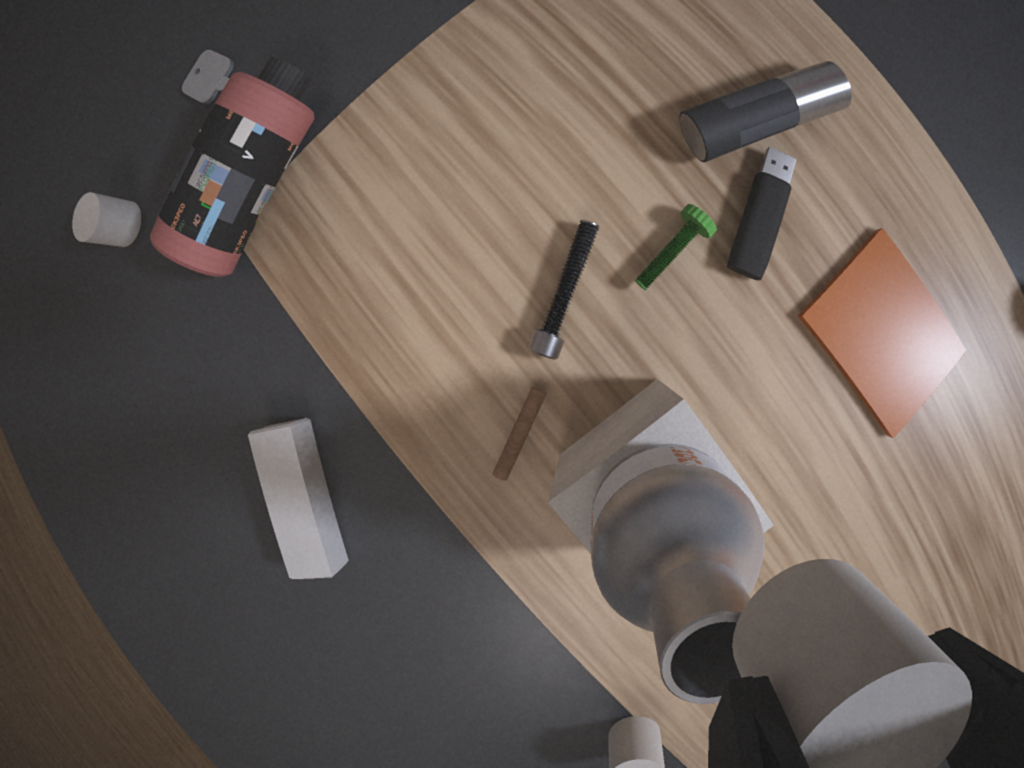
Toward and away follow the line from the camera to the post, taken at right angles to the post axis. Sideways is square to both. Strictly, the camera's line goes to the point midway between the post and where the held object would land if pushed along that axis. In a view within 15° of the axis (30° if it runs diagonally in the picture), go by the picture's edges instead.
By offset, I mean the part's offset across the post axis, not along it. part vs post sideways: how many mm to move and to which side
15.0 mm, left
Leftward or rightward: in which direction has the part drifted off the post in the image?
Rightward
